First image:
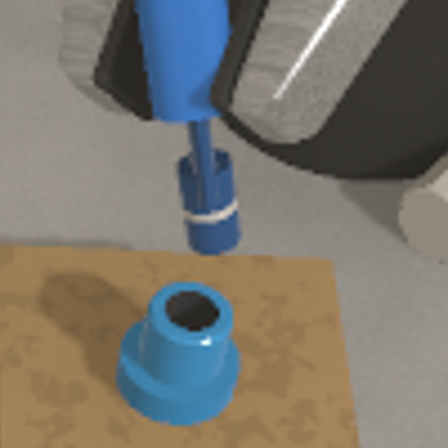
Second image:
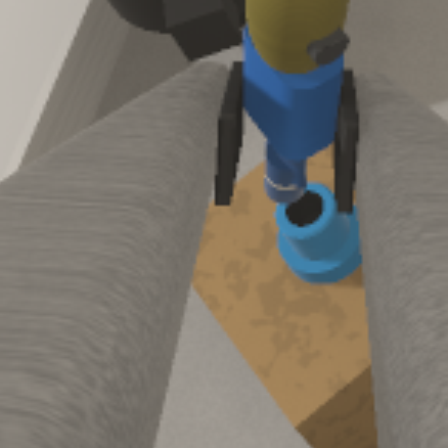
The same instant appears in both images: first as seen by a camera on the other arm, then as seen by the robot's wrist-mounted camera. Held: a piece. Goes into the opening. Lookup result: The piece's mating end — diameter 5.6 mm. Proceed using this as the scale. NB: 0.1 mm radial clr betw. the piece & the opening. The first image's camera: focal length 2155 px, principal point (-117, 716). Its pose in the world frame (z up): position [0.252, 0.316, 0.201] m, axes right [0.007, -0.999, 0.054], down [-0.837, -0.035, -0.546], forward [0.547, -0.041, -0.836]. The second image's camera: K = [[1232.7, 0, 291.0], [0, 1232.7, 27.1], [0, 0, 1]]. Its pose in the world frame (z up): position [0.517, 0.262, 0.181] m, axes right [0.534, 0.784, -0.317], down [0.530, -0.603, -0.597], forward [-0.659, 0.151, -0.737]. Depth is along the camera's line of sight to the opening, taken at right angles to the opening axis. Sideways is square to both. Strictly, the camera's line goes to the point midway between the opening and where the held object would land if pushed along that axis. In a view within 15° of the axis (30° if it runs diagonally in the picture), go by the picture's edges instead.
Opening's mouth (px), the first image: (191, 310)
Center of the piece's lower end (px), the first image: (214, 240)
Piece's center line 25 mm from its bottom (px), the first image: (183, 19)
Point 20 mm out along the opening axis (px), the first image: (226, 169)
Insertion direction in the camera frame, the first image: [-0.05, 0.55, 0.84]
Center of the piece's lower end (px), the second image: (284, 187)
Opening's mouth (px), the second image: (304, 208)
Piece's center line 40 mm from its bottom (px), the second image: (296, 7)
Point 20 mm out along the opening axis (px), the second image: (257, 134)
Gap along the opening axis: 9 mm
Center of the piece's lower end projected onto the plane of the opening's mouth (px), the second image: (304, 218)
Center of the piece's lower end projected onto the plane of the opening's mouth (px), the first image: (199, 301)
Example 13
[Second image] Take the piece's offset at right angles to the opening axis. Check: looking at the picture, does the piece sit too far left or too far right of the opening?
Too far left
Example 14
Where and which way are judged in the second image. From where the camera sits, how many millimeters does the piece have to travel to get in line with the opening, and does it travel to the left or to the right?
1 mm, to the right
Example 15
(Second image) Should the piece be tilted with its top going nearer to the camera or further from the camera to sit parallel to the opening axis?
Further
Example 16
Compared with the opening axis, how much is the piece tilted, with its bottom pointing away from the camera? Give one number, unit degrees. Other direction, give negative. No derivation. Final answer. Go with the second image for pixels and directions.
+11.4
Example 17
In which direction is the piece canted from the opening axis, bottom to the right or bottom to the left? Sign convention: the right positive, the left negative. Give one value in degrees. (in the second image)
-17.5
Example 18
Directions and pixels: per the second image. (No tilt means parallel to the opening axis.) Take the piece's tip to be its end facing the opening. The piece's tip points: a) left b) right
a
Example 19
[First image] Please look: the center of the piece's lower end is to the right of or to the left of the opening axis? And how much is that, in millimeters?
Right, 1 mm
